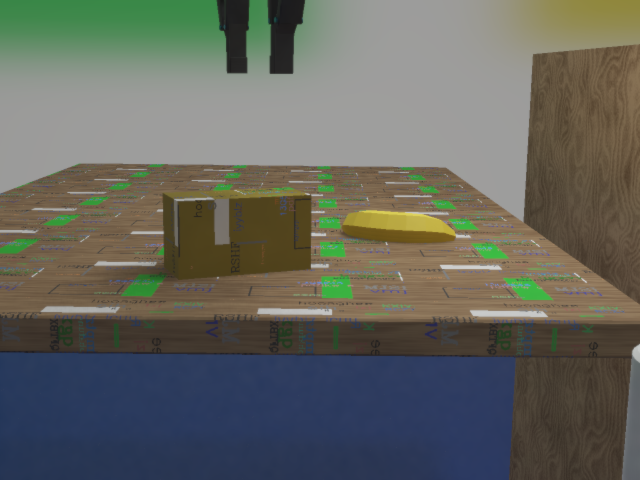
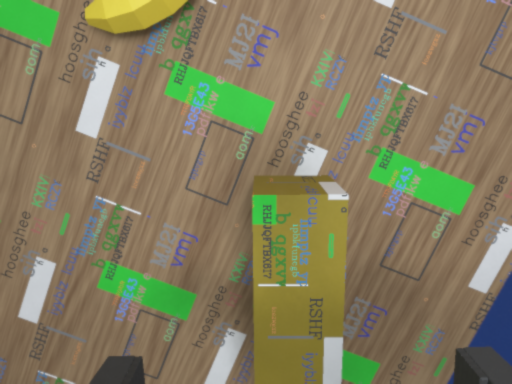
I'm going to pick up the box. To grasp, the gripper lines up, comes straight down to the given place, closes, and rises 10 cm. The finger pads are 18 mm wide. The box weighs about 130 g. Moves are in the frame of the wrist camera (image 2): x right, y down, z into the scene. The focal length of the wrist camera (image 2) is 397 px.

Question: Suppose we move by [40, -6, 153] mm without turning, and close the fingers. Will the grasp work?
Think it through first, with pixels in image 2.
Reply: Open fingertips: [258, 271] and [403, 267]
Their height above the table: 32 mm
Way in: a finger hits the box at [256, 284].
Answer: No
